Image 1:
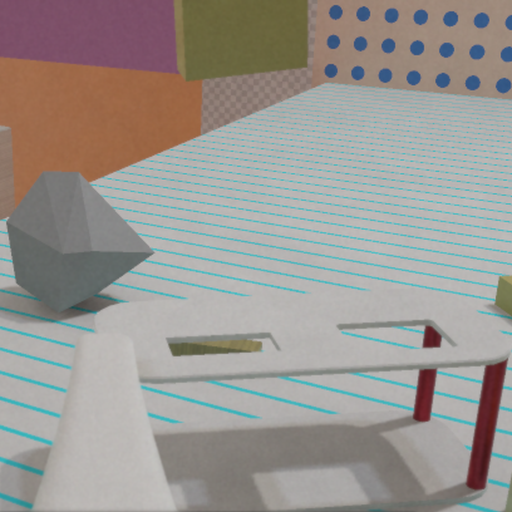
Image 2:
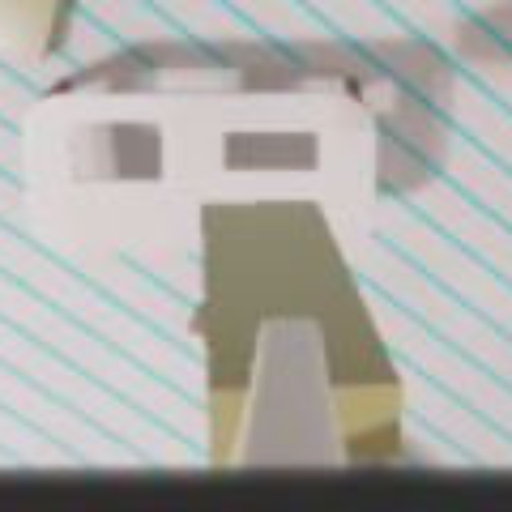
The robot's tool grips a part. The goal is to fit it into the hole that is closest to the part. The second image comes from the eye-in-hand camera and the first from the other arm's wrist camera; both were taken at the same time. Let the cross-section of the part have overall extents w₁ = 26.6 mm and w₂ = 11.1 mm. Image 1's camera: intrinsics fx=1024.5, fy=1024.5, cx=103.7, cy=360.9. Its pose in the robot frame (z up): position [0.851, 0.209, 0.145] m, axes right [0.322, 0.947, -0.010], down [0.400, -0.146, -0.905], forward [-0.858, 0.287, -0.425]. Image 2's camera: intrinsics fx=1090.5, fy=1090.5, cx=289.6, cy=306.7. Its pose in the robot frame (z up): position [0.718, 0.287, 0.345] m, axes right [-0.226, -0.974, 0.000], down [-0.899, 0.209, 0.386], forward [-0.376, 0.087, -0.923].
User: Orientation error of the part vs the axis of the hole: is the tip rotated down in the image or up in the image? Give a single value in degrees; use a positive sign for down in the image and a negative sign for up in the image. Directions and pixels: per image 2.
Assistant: 4
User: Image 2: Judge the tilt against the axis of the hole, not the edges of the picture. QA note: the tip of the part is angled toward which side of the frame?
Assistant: Left
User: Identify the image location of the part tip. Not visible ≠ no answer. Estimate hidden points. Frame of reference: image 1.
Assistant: [241, 68]
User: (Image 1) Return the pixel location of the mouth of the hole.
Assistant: [222, 344]
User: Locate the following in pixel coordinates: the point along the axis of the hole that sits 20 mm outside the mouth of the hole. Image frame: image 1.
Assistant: [225, 267]
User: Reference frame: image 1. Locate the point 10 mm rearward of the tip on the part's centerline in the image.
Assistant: [240, 21]
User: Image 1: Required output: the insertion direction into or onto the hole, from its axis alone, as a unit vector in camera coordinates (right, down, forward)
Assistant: [0.01, 0.90, 0.43]
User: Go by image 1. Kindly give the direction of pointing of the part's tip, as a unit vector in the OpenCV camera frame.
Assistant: [0.09, 0.87, 0.49]
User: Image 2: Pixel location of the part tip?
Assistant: [259, 225]
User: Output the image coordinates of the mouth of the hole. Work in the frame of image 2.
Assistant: [270, 151]
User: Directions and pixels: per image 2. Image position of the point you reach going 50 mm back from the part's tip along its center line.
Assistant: [275, 293]
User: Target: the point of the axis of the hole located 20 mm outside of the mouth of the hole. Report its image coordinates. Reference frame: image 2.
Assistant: [269, 170]
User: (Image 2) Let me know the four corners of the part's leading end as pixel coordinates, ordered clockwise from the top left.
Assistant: [200, 202], [316, 200], [316, 246], [201, 249]
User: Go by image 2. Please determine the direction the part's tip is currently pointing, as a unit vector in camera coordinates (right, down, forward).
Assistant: [-0.09, -0.33, 0.94]
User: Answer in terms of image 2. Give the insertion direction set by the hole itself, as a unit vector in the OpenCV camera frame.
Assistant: [0.00, -0.39, 0.92]
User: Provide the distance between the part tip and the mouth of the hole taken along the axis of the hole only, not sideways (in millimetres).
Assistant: 66 mm
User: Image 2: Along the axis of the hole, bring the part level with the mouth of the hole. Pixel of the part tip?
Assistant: [265, 151]
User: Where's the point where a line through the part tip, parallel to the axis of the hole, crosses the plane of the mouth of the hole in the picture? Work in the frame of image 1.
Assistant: [228, 343]
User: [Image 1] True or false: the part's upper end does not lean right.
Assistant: true
